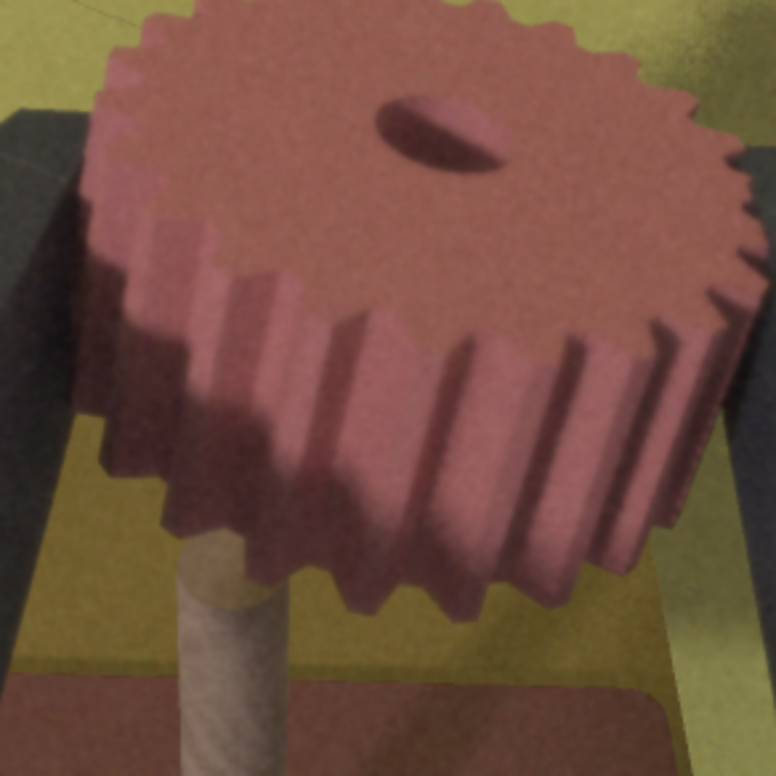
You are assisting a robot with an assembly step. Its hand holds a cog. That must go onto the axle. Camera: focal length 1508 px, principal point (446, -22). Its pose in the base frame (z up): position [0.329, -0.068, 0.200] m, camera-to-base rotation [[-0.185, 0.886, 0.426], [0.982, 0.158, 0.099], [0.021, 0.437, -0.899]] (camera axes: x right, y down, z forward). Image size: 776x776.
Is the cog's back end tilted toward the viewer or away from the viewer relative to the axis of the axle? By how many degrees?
Away, 1°

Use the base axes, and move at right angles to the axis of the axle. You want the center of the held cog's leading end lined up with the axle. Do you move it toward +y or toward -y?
-y

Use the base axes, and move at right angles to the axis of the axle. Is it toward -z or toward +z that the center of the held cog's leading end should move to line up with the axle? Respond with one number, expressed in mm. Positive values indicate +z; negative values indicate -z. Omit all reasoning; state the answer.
-7

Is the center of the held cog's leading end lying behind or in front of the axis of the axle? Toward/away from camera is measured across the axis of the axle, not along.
In front

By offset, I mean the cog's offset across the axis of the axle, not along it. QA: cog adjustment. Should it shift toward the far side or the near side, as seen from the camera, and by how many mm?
Far side, 8 mm

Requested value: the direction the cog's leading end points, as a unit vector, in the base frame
[1.00, -0.04, 0.02]

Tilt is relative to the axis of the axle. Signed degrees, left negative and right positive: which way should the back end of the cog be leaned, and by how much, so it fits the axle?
-9°

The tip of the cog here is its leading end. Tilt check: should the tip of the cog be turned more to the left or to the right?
right

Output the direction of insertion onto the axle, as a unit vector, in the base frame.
[0.99, 0.13, 0.00]

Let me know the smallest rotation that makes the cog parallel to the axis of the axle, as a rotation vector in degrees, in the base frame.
[0, 1, 9]
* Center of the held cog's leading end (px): (386, 360)
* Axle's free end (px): (234, 563)
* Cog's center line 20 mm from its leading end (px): (444, 136)
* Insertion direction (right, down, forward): [-0.06, 0.90, 0.43]
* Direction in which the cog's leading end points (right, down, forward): [-0.22, 0.89, 0.41]
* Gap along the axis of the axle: 29 mm
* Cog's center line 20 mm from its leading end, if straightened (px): (398, 133)
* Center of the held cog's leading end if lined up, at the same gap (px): (233, 293)
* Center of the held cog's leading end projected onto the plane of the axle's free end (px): (371, 636)
